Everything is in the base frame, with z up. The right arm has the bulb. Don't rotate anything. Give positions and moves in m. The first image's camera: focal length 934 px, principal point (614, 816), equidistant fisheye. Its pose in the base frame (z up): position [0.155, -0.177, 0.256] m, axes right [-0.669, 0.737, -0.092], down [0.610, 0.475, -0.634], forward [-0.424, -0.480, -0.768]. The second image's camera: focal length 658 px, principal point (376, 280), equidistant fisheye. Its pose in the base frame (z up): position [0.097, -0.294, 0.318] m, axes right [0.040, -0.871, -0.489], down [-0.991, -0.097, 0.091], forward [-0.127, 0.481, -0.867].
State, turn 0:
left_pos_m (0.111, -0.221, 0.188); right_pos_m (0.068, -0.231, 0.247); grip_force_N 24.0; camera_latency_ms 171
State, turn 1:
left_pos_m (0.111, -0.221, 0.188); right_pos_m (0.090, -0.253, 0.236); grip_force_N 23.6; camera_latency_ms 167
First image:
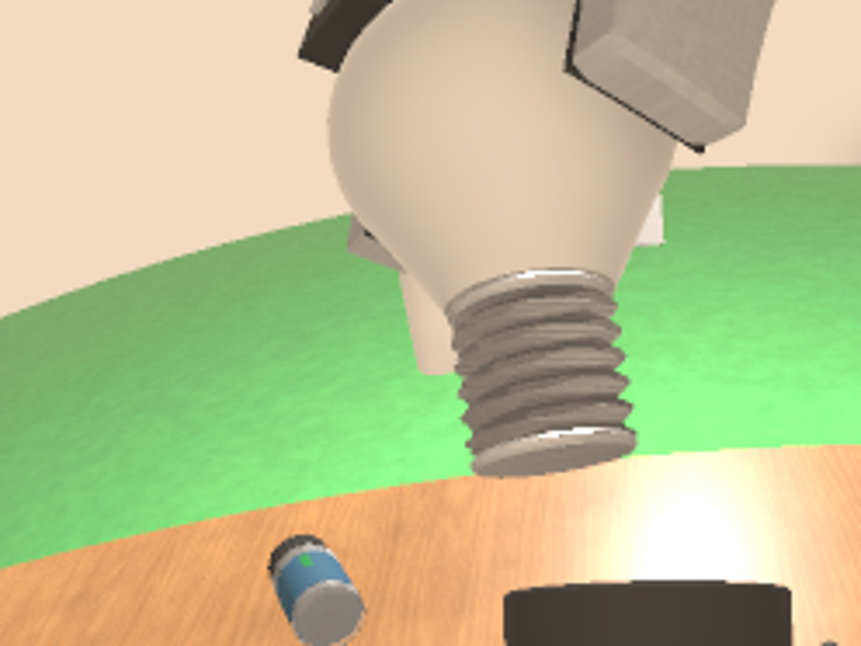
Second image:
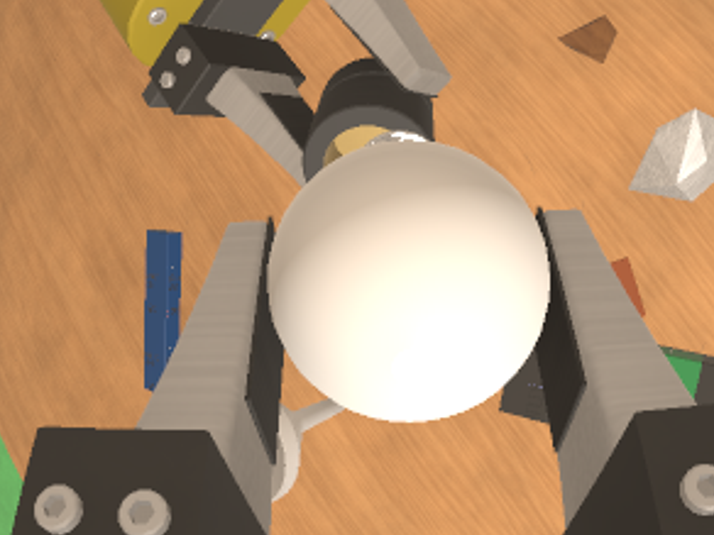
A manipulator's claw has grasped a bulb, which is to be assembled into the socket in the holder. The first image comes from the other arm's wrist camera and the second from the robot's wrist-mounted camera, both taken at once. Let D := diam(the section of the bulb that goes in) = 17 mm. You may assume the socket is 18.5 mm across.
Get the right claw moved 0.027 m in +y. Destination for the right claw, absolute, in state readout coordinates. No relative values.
(0.090, -0.226, 0.236)
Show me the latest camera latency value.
167 ms
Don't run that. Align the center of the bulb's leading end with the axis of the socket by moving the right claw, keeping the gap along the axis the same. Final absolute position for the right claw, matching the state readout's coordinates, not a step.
(0.085, -0.246, 0.236)
